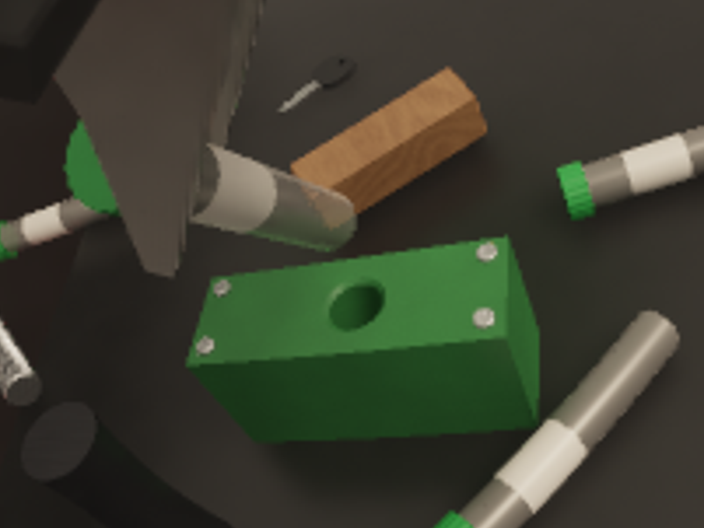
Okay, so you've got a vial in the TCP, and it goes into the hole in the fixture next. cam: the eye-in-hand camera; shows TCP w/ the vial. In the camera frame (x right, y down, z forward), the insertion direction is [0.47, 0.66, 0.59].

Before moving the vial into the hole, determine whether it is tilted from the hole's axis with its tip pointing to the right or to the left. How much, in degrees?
18 degrees right
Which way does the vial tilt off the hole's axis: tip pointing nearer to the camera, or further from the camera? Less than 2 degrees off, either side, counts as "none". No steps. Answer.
Further
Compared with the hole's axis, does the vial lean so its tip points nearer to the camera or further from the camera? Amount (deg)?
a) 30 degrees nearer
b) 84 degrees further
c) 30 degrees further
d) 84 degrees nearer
c
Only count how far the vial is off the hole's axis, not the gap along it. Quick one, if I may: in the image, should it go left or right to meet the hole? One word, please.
left
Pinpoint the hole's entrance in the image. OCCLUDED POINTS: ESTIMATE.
(353, 303)
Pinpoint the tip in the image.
(329, 221)
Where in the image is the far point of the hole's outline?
(344, 286)
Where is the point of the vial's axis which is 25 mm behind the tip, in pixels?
(283, 207)
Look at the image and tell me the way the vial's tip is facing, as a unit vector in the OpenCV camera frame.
[0.55, 0.13, 0.83]
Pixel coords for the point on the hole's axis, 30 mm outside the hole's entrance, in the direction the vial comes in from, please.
(311, 231)
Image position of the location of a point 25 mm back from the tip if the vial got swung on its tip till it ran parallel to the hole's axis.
(288, 149)
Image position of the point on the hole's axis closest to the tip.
(311, 231)
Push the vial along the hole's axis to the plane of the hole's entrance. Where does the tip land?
(370, 295)
